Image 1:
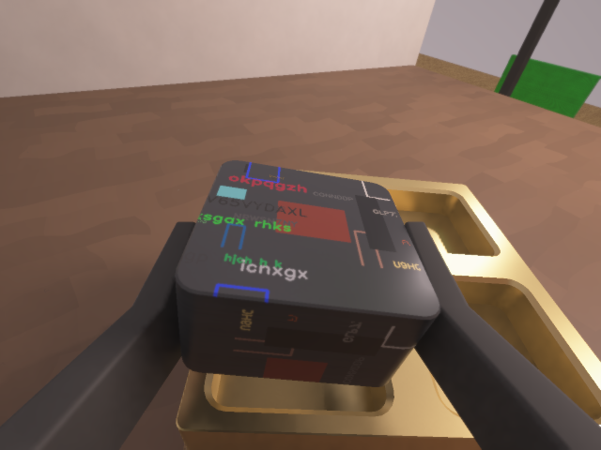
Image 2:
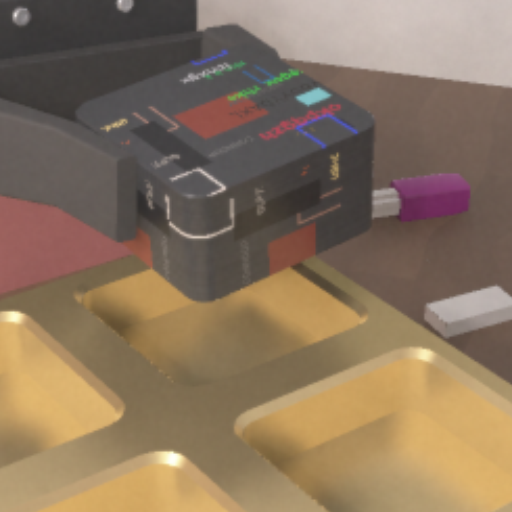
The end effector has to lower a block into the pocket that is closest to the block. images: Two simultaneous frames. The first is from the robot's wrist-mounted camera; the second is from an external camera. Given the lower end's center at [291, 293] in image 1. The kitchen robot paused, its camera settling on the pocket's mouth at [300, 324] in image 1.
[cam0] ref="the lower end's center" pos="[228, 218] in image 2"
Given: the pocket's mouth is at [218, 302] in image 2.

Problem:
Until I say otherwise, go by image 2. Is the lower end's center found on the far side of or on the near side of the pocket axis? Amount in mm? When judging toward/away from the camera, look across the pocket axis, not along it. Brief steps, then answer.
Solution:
Image 2: lower end at [228, 218], pocket at [218, 302]
Image 1: lower end at [291, 293], pocket at [300, 324]
Let g be the gap along the axis, d the offset away from image 2's camera, and s the offset to the right in image 2
s ≈ 2.6 mm
In image 2 it looks 21.9 mm out along the axis: 0.86 g + 0.52 d = 21.9
In image 1 it looks 8.8 mm out along the axis: 0.54 g - 0.76 d + 0.36 s = 8.8
Solving: g = 22.2 mm, d = 5.4 mm
Final answer: 5.4 mm to the far side
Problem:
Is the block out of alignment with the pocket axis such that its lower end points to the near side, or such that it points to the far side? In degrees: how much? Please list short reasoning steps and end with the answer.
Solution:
If it were straight, the block would be seen about 62° from end-on
It's seen about 57° from end-on
Its rear end leans 62 - 57 = 5° to the near side, so its lower end points to the far side
Final answer: 5 deg to the far side
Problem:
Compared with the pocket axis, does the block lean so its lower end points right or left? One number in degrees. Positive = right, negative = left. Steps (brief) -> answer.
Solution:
Lower end at [228, 218]
30 mm back along its center line: [222, 115]
If it were straight, that would be at [227, 110]
The difference has a component of 5.2 px left
At about 4.0 px/mm, that's 5.2 / 4.0 = 1.3 mm
Its rear end leans asin(1.3 / 30) = 2° that way, so its lower end points right
Final answer: 2
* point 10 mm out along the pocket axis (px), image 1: [303, 308]
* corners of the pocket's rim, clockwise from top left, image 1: [236, 263], [363, 271], [392, 410], [206, 403]
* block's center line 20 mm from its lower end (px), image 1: [303, 249]
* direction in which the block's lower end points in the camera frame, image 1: [-0.19, 0.78, 0.59]
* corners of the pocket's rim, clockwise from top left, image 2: [72, 289], [244, 230], [370, 315], [189, 387]
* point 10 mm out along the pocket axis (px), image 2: [218, 270]
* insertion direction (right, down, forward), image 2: [0.02, 0.78, 0.62]
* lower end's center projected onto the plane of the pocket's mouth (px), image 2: [228, 291]
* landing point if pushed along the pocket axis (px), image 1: [286, 330]
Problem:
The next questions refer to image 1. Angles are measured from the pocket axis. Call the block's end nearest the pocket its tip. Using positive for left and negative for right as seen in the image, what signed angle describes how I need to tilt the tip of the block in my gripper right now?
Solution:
-5°
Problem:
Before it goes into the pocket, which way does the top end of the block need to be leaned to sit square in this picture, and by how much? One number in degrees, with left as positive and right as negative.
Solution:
5°
